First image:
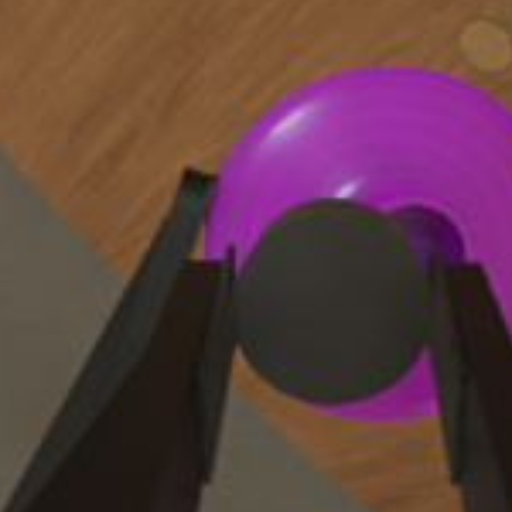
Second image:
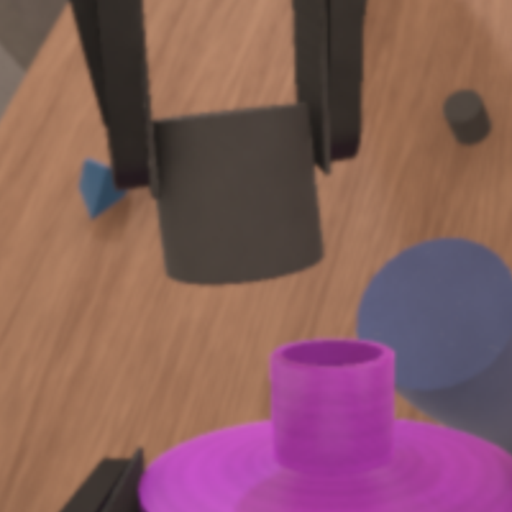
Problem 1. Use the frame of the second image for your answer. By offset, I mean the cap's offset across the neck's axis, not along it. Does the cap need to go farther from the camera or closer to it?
Farther from the camera, by 4.6 mm.

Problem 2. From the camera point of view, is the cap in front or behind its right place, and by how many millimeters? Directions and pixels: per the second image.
In front, 4.6 mm

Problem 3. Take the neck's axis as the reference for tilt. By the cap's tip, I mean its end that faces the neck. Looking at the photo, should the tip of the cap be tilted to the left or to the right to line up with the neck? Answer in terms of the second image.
To the left.

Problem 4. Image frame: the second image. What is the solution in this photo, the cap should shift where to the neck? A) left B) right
B

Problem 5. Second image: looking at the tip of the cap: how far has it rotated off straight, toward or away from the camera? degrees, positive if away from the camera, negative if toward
+4.2°

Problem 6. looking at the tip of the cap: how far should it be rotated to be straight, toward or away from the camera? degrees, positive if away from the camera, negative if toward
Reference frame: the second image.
-4.2°

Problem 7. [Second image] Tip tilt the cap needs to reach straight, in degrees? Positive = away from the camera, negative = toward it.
-4.2°
